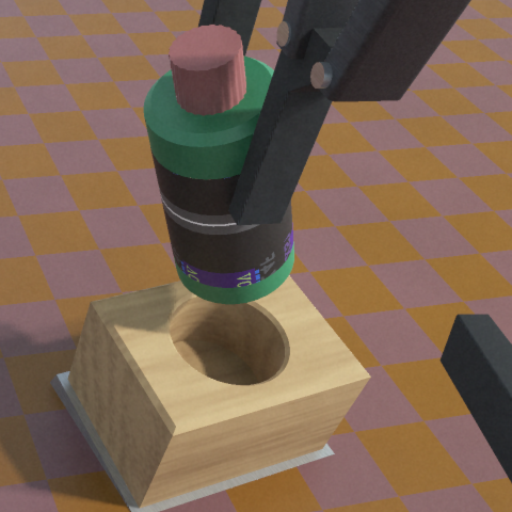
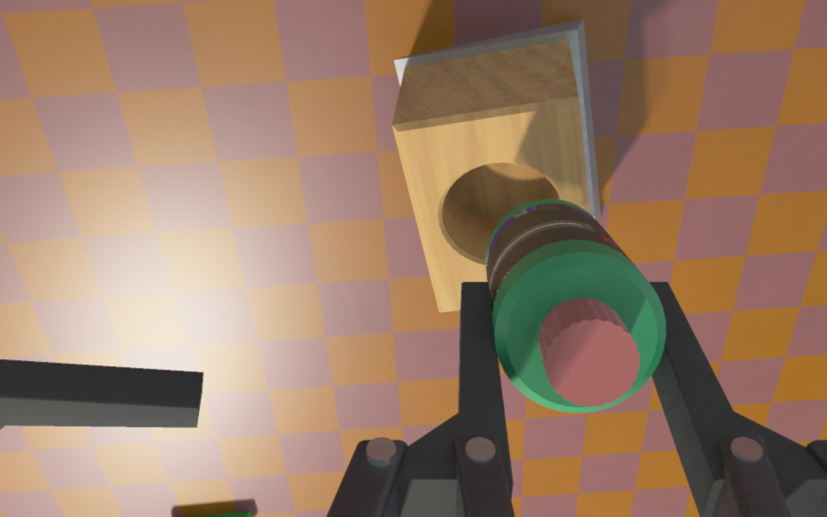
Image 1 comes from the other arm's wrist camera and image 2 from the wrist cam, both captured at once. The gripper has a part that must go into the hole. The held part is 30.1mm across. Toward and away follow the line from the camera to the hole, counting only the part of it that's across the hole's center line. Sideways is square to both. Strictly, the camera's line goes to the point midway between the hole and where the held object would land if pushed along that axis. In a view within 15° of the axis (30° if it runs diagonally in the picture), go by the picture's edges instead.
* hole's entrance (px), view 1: (228, 335)
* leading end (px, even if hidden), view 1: (234, 263)
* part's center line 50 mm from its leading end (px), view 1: (215, 121)
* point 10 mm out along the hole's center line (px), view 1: (239, 311)
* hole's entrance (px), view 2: (501, 216)
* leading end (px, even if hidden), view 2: (546, 257)
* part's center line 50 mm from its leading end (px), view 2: (574, 322)
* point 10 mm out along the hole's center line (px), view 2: (501, 238)
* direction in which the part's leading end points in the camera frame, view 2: [0.06, -0.24, 0.97]
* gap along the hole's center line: 17 mm
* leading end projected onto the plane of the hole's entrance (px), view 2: (543, 219)
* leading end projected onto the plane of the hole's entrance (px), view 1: (216, 305)
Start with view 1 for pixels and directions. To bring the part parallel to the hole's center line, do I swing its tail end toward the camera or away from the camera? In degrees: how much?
away, 13°
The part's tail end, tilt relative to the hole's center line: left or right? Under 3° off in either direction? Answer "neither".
left
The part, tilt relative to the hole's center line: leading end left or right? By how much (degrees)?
right, 19°
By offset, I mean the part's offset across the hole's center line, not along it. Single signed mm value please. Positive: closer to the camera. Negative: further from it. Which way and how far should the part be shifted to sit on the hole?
9
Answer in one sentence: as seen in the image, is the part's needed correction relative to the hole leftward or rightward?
Its needed correction is rightward.
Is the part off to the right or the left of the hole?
It's off to the left.
